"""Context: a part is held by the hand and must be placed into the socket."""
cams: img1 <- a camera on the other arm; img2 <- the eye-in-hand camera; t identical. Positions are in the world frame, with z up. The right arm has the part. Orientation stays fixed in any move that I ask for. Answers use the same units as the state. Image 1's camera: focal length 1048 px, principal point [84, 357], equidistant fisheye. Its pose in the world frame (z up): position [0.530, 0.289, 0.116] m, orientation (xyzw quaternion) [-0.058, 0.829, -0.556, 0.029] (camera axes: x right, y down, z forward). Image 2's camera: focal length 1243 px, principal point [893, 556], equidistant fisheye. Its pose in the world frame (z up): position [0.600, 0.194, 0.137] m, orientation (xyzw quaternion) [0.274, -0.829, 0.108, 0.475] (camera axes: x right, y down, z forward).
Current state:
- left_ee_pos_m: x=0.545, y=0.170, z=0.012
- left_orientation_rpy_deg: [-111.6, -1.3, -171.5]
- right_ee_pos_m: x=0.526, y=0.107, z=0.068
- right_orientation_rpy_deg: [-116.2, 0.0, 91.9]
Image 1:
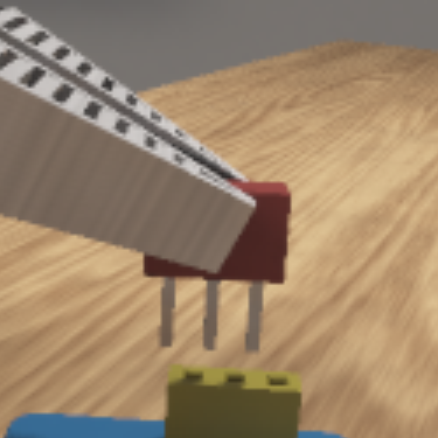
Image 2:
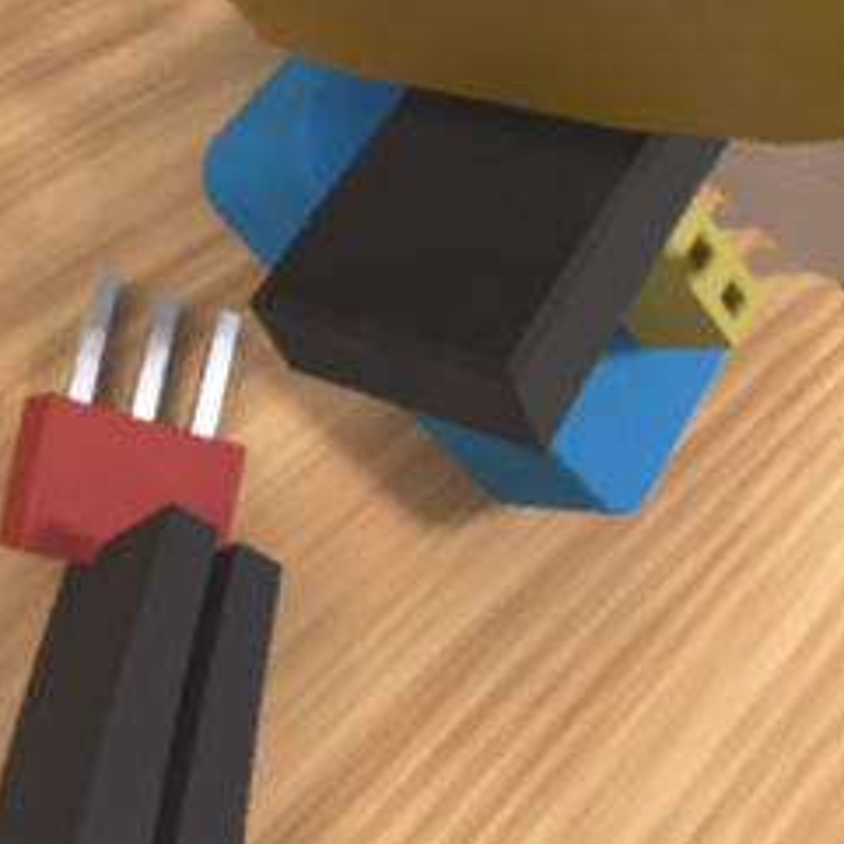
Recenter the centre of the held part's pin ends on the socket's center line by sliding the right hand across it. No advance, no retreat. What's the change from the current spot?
x=-0.005, y=0.000, z=0.000
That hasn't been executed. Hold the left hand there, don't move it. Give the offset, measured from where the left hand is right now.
x=0.000, y=0.000, z=0.000
